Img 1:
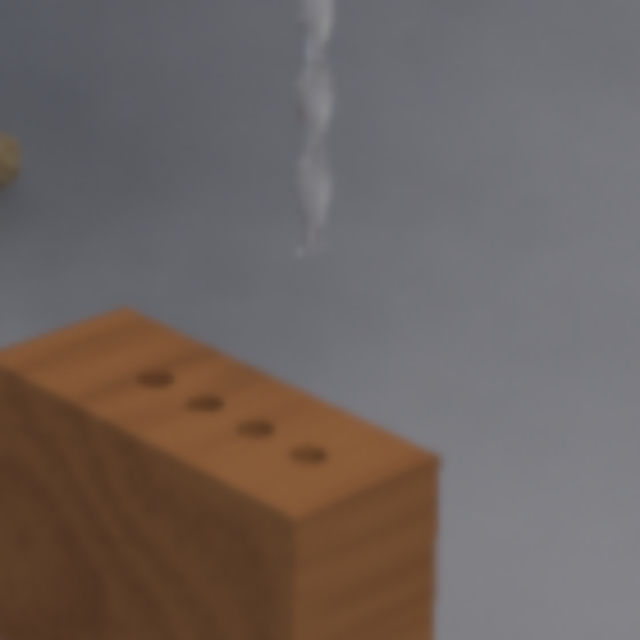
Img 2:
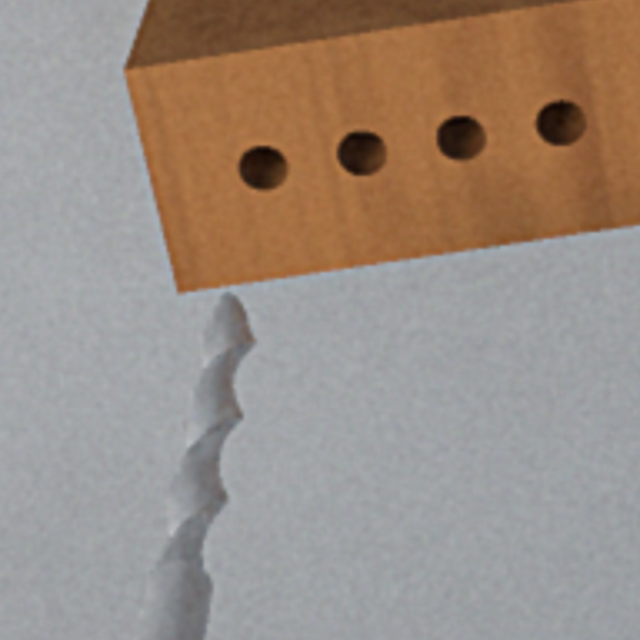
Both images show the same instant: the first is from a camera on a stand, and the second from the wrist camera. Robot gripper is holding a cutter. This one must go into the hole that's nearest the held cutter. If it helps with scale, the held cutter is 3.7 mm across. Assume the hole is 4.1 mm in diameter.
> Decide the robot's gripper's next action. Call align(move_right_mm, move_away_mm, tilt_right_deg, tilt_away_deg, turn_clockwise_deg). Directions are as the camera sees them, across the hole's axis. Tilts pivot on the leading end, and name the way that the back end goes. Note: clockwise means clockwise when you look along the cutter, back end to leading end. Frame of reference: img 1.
align(0.0, 0.0, 0, 0, 0)
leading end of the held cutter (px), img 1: [311, 249]
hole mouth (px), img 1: [307, 455]
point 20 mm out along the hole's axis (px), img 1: [310, 275]
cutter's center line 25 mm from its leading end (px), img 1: [315, 10]
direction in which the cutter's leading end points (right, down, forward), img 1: [-0.02, 0.94, 0.35]
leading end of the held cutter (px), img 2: [234, 314]
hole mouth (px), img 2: [263, 168]
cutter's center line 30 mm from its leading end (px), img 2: [182, 577]
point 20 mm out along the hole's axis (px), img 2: [238, 294]
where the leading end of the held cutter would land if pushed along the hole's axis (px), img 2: [263, 168]
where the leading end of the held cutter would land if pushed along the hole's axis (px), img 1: [307, 455]
